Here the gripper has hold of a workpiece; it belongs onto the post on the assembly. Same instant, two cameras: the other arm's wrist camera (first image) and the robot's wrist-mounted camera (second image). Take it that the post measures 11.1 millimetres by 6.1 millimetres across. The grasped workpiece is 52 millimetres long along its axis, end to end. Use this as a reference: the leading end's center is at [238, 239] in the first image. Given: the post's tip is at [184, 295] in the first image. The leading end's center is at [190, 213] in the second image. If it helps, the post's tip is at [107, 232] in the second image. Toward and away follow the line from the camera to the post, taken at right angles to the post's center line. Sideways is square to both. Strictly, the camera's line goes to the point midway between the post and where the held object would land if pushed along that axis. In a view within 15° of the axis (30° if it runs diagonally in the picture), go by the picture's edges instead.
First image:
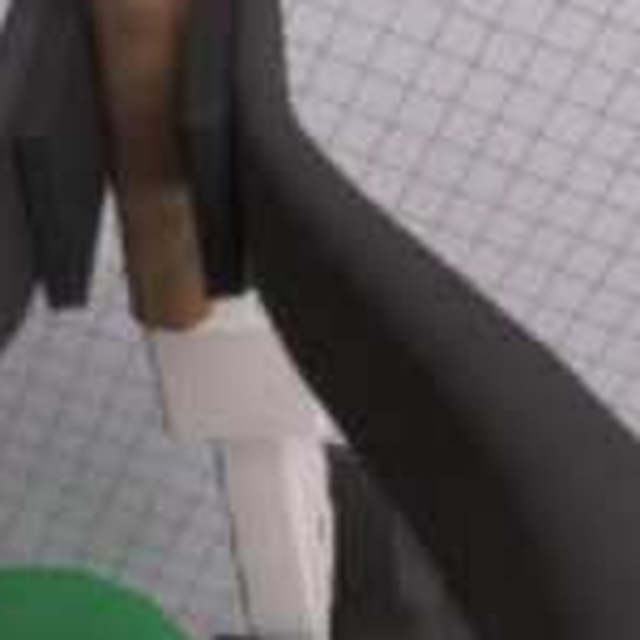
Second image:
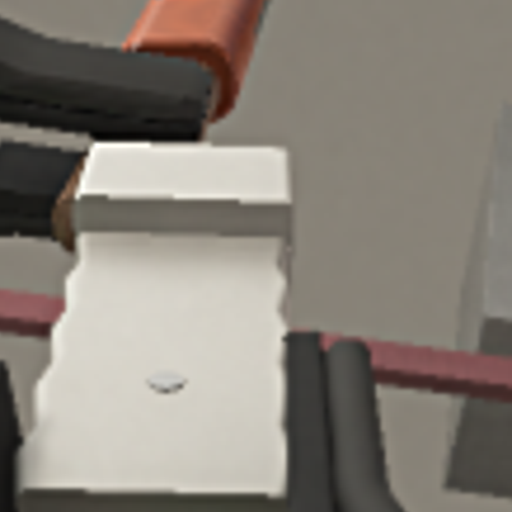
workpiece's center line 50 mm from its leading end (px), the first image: [296, 594]
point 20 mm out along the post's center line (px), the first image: [208, 480]
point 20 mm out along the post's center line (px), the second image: [62, 330]
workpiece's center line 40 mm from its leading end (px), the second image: [165, 433]
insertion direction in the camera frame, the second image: [0.07, -0.49, 0.87]
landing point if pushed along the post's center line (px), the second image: [192, 208]
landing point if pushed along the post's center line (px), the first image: [237, 229]
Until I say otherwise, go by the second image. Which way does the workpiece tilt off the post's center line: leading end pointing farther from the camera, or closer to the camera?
farther
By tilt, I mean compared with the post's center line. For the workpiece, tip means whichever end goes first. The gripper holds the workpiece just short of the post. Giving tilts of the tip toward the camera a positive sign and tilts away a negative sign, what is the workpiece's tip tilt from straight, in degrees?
-3°
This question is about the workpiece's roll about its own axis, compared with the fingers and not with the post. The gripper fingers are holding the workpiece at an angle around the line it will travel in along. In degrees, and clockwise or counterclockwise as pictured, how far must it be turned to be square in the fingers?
8 degrees, counterclockwise
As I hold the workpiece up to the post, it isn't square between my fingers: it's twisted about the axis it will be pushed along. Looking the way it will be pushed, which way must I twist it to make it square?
Counterclockwise
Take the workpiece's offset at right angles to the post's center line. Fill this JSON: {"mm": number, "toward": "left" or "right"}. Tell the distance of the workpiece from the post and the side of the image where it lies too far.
{"mm": 6.6, "toward": "right"}
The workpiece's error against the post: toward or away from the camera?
Toward
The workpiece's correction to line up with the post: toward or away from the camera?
Away
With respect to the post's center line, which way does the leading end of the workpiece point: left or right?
left
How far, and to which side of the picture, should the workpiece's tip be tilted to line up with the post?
5° to the right
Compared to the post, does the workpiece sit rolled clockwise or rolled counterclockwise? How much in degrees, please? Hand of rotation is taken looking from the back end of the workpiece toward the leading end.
clockwise, 5°
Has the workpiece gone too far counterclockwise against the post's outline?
No
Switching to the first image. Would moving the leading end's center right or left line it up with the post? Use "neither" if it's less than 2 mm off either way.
left
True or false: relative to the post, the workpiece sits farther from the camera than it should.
True
